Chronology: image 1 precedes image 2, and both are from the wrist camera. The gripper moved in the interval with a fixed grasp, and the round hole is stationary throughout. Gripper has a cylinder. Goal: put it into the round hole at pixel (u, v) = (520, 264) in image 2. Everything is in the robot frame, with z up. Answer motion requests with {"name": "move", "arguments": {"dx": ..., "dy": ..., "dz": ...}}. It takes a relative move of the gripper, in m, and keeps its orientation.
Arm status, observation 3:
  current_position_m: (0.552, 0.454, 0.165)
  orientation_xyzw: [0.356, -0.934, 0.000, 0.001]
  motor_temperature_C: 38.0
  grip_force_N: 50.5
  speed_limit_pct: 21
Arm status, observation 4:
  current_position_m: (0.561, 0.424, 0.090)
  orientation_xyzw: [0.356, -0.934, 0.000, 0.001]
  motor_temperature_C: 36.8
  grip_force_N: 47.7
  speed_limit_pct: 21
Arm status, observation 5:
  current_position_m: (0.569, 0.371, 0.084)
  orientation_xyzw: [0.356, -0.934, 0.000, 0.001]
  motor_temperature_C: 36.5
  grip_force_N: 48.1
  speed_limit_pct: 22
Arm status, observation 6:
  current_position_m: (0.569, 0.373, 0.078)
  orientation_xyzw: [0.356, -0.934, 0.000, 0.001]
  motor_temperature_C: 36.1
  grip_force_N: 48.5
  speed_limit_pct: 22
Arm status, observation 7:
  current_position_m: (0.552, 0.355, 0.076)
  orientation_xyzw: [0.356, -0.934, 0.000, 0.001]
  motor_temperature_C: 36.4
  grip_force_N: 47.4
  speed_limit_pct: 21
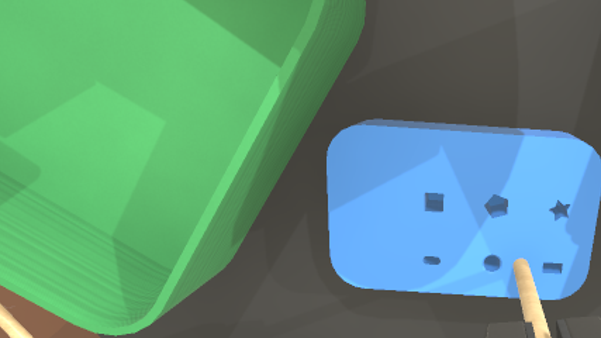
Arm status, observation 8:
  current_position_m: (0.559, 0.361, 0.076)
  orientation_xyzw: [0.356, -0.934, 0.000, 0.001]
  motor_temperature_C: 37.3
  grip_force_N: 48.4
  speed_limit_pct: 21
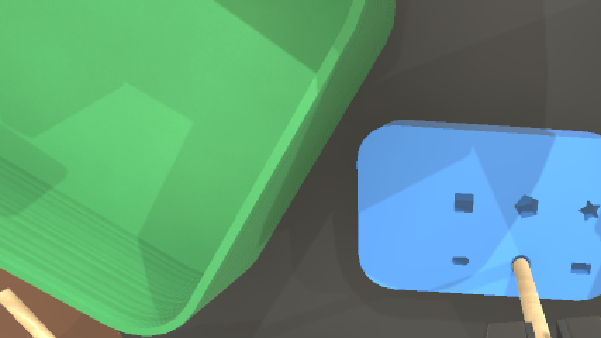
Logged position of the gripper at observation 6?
(0.569, 0.373, 0.078)
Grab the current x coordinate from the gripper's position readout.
0.559
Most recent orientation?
[0.356, -0.934, 0.000, 0.001]
